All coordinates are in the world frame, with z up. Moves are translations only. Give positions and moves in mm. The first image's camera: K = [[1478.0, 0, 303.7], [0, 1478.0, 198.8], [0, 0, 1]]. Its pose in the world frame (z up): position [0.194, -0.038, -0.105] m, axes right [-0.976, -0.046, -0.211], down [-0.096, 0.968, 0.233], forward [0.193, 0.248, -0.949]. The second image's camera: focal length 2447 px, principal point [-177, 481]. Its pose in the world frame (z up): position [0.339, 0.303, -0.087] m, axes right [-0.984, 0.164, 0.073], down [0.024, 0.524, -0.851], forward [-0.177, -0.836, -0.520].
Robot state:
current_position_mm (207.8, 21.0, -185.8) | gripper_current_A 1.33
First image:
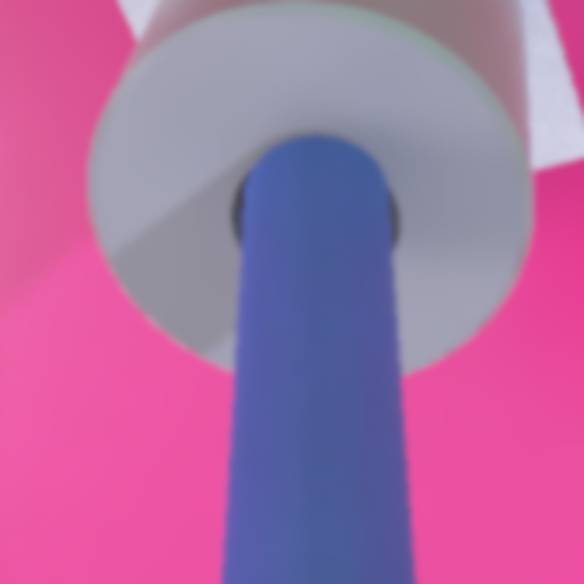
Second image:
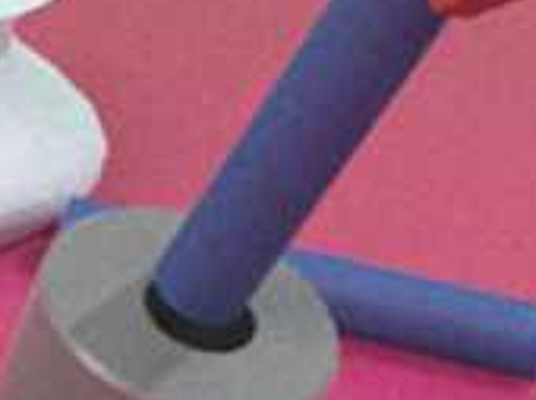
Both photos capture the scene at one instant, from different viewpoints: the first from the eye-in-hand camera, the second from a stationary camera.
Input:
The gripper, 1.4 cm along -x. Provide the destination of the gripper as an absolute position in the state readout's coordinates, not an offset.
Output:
(193.8, 21.0, -185.8)
